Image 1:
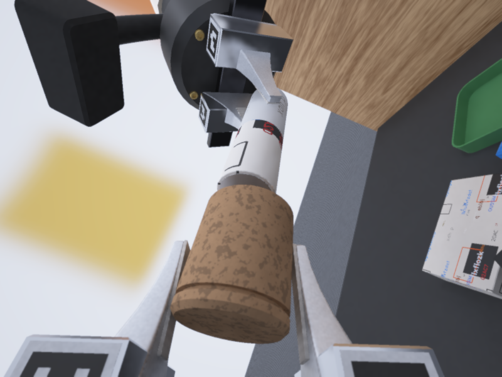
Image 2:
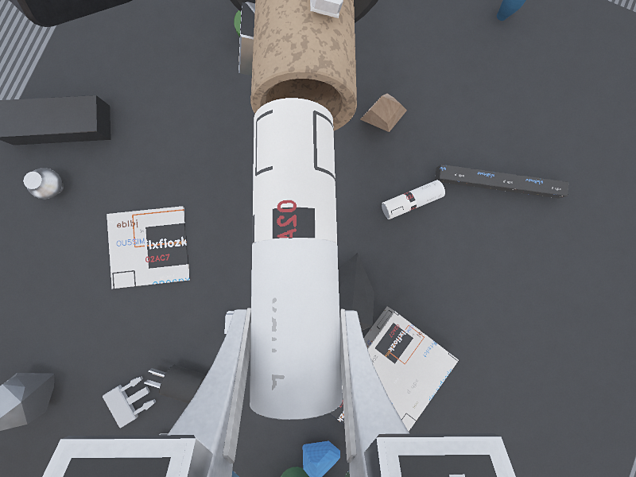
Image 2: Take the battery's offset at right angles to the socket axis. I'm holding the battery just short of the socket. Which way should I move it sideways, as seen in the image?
Right.
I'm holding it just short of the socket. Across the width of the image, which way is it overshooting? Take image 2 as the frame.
To the left.
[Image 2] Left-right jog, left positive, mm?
-3 mm
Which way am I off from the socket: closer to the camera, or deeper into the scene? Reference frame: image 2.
Closer to the camera.
